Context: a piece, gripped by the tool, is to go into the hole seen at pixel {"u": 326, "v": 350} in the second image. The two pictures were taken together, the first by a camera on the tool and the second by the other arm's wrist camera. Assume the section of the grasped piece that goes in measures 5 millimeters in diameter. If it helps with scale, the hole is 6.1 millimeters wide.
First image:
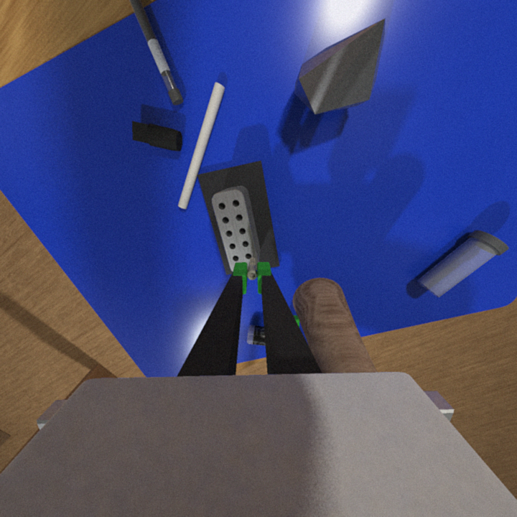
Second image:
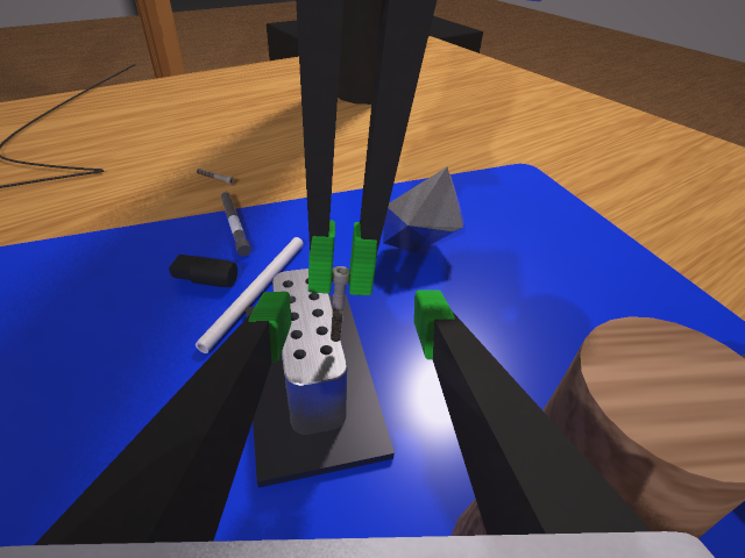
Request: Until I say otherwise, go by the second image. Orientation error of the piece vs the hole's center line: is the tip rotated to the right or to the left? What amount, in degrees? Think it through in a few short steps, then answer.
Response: Tip at (335, 338)
30 mm back along its center line: (339, 287)
If it were straight, that would be at (335, 291)
The difference has a component of 4.8 px to the right
At about 2.35 px/mm, that's 4.8 / 2.35 = 2.0 mm
Its rear end leans asin(2.0 / 30) = 4° that way, so its tip points to the left
Answer: Left, 4 degrees
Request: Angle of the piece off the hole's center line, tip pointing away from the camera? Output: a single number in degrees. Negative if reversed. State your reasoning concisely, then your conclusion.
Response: If it were straight, the piece would be seen about 41° from end-on
It's seen about 47° from end-on
Its rear end leans 47 - 41 = 6° further from the camera, so its tip points nearer to the camera
Answer: -6
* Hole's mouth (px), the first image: (248, 256)
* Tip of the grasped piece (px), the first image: (252, 259)
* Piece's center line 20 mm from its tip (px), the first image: (252, 267)
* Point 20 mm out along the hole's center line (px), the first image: (246, 265)
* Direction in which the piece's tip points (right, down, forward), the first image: [-0.02, -0.30, 0.95]
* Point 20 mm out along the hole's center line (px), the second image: (325, 321)
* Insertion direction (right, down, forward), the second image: [-0.04, 0.75, 0.66]
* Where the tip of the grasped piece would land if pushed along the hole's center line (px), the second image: (335, 349)
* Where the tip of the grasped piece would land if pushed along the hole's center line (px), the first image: (253, 256)
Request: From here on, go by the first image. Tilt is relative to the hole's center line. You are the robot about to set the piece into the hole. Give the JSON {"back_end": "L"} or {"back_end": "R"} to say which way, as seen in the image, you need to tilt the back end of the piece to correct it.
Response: {"back_end": "L"}
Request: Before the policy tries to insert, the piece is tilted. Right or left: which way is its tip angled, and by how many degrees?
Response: Left, 3 degrees
